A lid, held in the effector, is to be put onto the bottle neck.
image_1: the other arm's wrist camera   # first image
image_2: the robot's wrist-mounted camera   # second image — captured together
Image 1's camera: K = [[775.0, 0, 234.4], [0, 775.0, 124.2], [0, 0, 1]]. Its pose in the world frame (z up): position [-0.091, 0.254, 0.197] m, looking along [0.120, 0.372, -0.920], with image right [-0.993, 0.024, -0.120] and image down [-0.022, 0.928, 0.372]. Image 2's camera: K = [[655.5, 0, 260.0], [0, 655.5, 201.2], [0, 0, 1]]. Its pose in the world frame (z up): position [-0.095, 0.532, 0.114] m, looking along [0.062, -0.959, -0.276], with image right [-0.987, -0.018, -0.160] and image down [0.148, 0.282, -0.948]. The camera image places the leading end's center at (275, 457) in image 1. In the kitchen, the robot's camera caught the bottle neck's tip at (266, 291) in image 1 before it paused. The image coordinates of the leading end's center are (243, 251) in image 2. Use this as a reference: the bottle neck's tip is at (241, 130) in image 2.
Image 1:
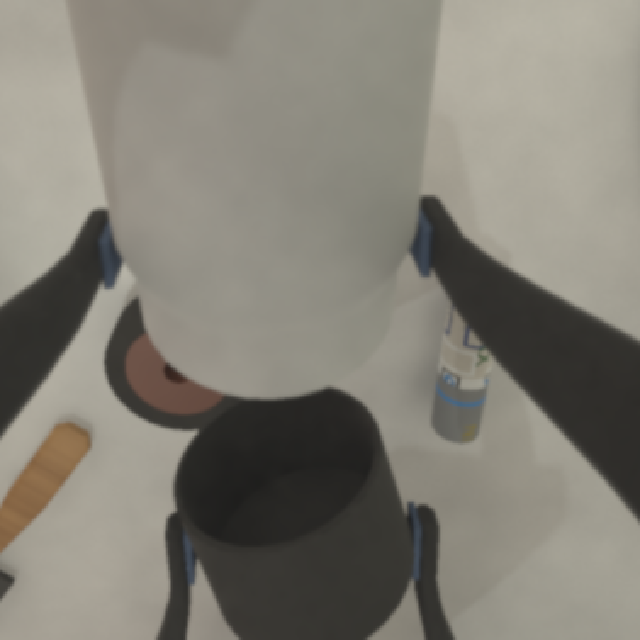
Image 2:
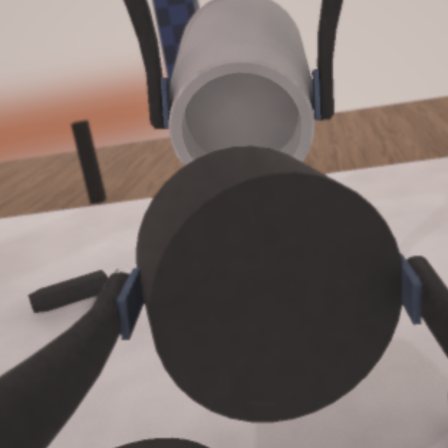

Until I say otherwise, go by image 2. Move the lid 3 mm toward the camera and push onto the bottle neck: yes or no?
No. Tilt the lid's back end 13.3 degrees left and 17.2 degrees away from the camera, pivoting on its leading end. Then make that move, and slide it straight on.
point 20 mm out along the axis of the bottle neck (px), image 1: (269, 361)
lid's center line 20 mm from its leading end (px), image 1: (299, 521)
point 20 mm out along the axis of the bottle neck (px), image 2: (241, 160)
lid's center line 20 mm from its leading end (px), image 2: (266, 281)
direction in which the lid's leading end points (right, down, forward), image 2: [-0.26, -0.23, 0.94]
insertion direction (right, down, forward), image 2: [-0.02, -0.51, 0.86]
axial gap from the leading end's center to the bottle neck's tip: 60 mm
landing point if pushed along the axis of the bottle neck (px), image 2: (243, 140)
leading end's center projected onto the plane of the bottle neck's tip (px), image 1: (267, 277)
